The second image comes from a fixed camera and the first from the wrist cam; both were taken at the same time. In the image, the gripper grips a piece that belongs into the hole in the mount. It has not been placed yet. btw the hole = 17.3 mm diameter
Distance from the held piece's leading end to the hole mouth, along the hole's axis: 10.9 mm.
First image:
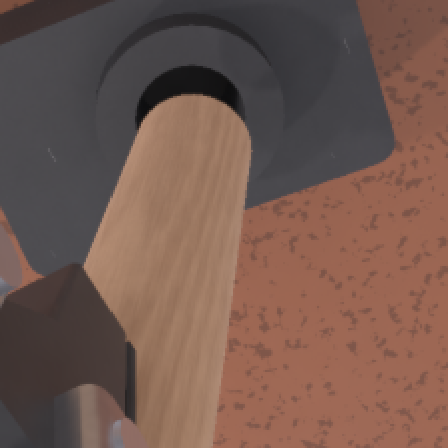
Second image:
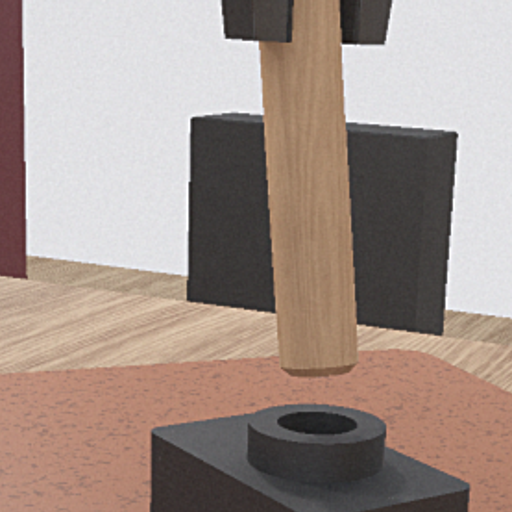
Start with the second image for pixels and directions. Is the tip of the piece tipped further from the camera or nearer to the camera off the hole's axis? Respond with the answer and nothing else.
Nearer
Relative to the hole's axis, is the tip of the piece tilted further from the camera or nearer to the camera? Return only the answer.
Nearer
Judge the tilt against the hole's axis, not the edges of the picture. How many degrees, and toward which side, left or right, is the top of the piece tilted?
6 degrees, left
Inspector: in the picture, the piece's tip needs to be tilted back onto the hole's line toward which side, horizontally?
Left
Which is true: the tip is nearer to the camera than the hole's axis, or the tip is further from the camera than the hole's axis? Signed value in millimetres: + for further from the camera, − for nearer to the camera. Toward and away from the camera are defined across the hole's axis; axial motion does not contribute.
0
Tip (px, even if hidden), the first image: [194, 143]
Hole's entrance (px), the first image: [190, 119]
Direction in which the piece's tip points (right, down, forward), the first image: [0.16, -0.49, 0.86]
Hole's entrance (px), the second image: [317, 422]
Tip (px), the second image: [319, 373]
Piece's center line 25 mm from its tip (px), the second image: [312, 253]
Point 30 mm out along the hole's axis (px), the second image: [324, 283]
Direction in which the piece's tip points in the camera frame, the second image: [0.06, 0.98, 0.17]
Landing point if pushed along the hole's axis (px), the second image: [317, 423]
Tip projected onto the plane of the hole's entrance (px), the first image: [190, 119]
